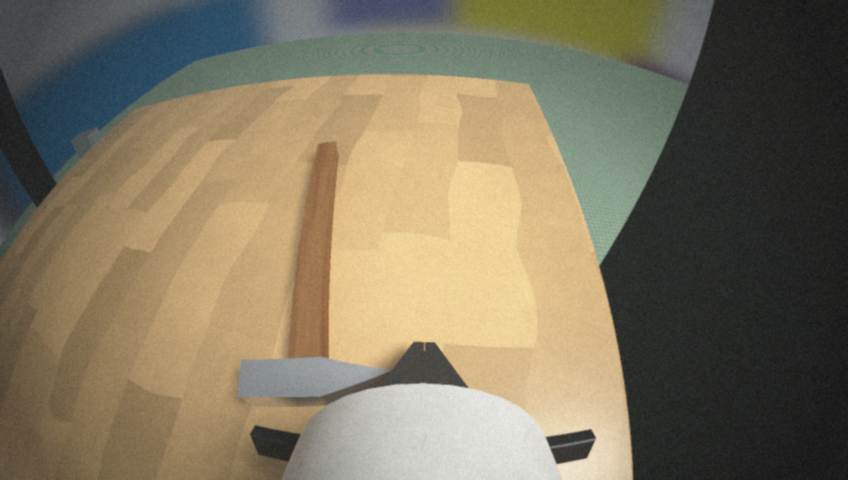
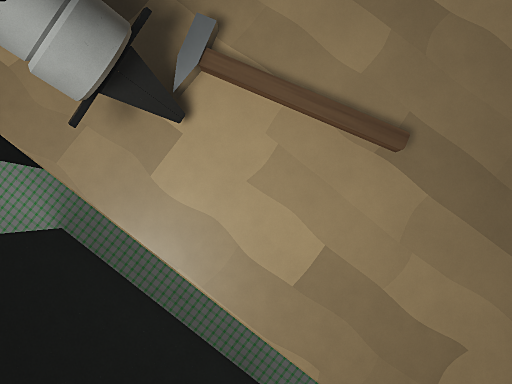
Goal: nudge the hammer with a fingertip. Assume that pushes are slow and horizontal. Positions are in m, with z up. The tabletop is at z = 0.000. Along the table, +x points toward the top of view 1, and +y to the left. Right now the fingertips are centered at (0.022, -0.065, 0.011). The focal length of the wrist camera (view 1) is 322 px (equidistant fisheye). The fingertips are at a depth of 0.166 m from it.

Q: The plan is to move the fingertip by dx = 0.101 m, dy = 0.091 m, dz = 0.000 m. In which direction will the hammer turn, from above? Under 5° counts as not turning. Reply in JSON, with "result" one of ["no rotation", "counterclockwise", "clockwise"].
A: {"result": "counterclockwise"}

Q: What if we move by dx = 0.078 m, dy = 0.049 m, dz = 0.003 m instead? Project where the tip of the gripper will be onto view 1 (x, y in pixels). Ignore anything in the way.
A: (352, 234)

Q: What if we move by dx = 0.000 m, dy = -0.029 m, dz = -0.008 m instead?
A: (476, 349)
